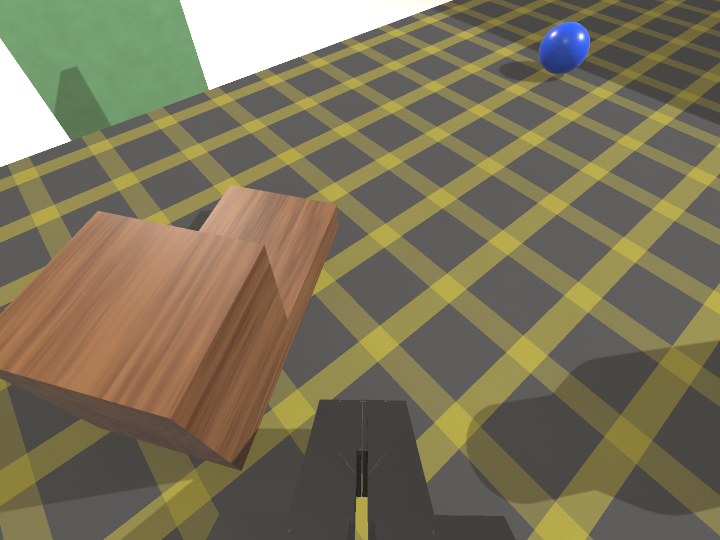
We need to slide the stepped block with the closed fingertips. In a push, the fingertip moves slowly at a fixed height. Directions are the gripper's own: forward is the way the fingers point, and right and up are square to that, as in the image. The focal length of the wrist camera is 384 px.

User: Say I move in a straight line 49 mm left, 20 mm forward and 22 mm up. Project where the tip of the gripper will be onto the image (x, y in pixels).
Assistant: (227, 332)

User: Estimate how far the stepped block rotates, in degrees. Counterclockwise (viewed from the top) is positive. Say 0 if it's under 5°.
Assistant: 0
